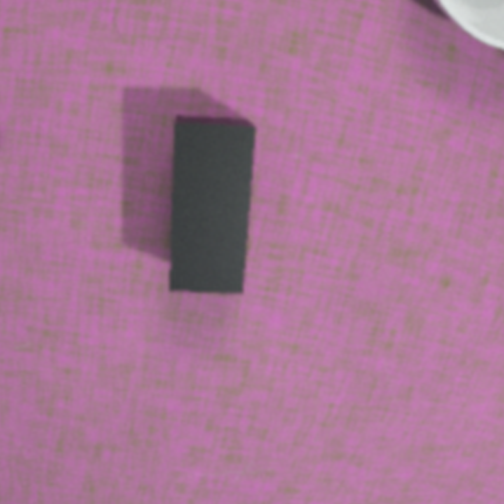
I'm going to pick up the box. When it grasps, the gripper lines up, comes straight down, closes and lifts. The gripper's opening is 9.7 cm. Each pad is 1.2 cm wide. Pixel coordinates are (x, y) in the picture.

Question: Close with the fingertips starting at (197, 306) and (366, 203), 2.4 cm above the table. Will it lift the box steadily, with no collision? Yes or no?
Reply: No
